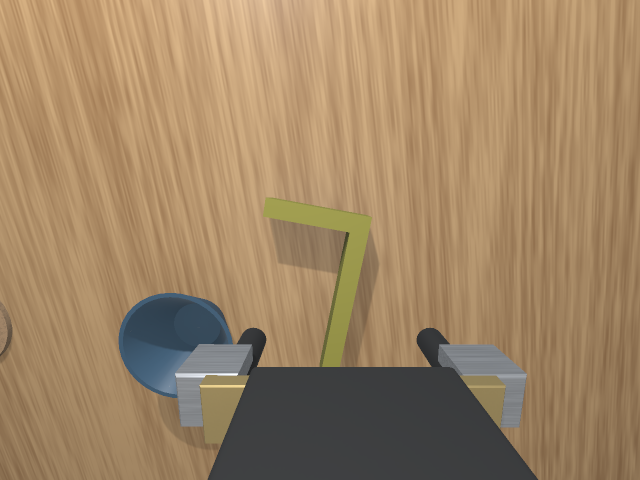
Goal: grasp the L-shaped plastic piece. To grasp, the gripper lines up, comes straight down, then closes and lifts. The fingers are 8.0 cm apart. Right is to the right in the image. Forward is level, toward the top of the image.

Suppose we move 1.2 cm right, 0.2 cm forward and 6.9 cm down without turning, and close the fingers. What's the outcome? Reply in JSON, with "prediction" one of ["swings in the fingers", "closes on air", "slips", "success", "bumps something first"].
{"prediction": "closes on air"}
